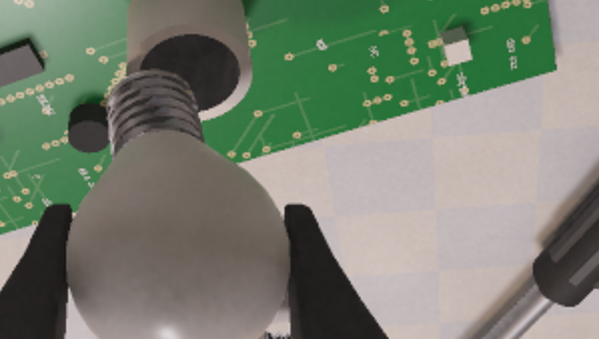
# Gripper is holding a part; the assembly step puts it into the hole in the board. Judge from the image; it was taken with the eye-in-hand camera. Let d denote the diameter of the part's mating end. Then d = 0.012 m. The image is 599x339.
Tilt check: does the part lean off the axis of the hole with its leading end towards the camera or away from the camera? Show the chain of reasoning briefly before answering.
If it were straight, the part would be seen about 40° from end-on
It's seen about 42° from end-on
Its back end leans 42 - 40 = 2° away from the camera, so its leading end points towards the camera
So: towards
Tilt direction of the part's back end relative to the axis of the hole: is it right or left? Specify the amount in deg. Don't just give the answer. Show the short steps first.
Leading end at [150, 101]
30 mm back along its center line: [181, 281]
If it were straight, that would be at [154, 278]
The difference has a component of 27.5 px right
At about 9.03 px/mm, that's 27.5 / 9.03 = 3.0 mm
Its back end leans asin(3.0 / 30) = 6° that way, so its leading end points left
So: 6 deg right
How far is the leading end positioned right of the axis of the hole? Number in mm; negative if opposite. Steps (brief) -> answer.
Leading end at [150, 101], hole at [189, 74]
Gap along the axis ≈ 2.1 mm
Pushed straight in, it lands at [149, 91]
Its miss has a component of 40.6 px left
Scale that way ≈ 7.53 px/mm
Offset = 40.6 / 7.53 = 5.4 mm
So: -5.4
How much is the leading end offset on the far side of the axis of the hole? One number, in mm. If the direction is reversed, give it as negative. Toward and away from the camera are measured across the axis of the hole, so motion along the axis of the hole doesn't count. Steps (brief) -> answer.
Leading end at [150, 101], hole at [189, 74]
Gap along the axis ≈ 2.1 mm
Pushed straight in, it lands at [149, 91]
Its miss has a component of 14.5 px away from the camera
Scale that way ≈ 5.82 px/mm
Offset = 14.5 / 5.82 = 2.5 mm
So: 2.5
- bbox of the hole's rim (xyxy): [139, 34, 240, 112]
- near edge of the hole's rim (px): [188, 34]
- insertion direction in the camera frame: [-0.03, -0.73, 0.68]
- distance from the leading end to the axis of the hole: 5.9 mm
